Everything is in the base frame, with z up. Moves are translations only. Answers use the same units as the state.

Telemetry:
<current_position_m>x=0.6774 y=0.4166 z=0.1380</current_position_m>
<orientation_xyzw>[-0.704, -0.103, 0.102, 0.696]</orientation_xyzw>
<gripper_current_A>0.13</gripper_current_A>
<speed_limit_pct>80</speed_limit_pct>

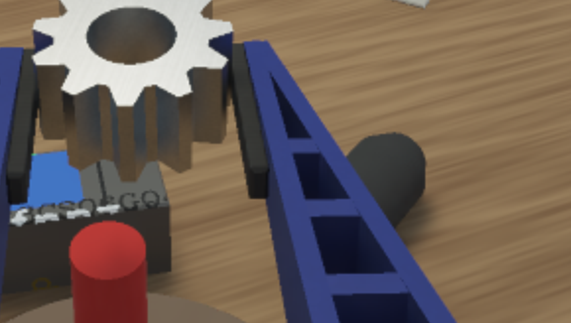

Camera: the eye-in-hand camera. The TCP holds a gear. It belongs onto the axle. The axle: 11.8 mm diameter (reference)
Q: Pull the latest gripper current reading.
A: 0.13 A
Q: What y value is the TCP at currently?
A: 0.4166
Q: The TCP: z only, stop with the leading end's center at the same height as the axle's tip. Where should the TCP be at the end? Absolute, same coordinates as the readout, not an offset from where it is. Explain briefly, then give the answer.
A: Now at x=0.6774 y=0.4166 z=0.1380
Move by x=0.0000 y=0.0000 z=-0.0277
x: 0.6774 + 0.0000 = 0.6774
y: 0.4166 + 0.0000 = 0.4166
z: 0.1380 - 0.0277 = 0.1103
Answer: x=0.6774 y=0.4166 z=0.1103
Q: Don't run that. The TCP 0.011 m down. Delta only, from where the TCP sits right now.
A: x=0.0000 y=0.0000 z=-0.0110
